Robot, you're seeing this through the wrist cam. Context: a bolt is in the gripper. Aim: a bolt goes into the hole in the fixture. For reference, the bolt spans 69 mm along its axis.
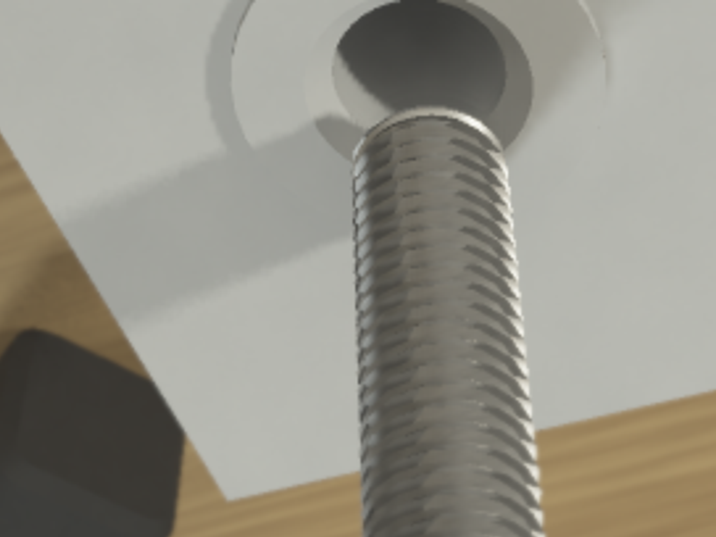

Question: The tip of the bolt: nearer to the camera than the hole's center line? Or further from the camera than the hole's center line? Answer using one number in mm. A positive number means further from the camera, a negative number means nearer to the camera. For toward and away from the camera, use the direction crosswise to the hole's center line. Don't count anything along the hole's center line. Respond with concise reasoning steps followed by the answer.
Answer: Leading end at (429, 166), hole at (418, 90)
Gap along the axis ≈ 2.4 mm
Pushed straight in, it lands at (429, 146)
Its miss has a component of 55.5 px further from the camera
Scale that way ≈ 10.91 px/mm
Offset = 55.5 / 10.91 = 5.1 mm
=> 5.1
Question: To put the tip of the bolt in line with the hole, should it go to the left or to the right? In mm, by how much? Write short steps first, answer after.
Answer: Leading end at (429, 166), hole at (418, 90)
Gap along the axis ≈ 2.4 mm
Pushed straight in, it lands at (429, 146)
Its miss has a component of 12.3 px to the right
Scale that way ≈ 13.31 px/mm
Offset = 12.3 / 13.31 = 0.9 mm
=> left, 0.9 mm
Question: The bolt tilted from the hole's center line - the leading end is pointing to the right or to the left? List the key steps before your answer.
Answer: Leading end at (429, 166)
30 mm back along its center line: (447, 454)
If it were straight, that would be at (423, 454)
The difference has a component of 24.3 px to the right
At about 15.08 px/mm, that's 24.3 / 15.08 = 1.6 mm
Its back end leans asin(1.6 / 30) = 3° that way, so its leading end points to the left
=> left
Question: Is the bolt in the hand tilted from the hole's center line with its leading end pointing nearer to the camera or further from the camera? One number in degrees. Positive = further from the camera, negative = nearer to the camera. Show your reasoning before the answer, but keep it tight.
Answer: Leading end at (429, 166)
30 mm back along its center line: (447, 454)
If it were straight, that would be at (423, 454)
The difference has a component of 0.1 px nearer to the camera
At about 10.48 px/mm, that's 0.1 / 10.48 = 0.0 mm
Its back end leans asin(0.0 / 30) = 0° that way
=> 0
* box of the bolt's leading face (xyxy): [353, 103, 505, 225]
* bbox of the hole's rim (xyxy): [330, 15, 506, 160]
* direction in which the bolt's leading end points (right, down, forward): [-0.05, -0.78, 0.63]
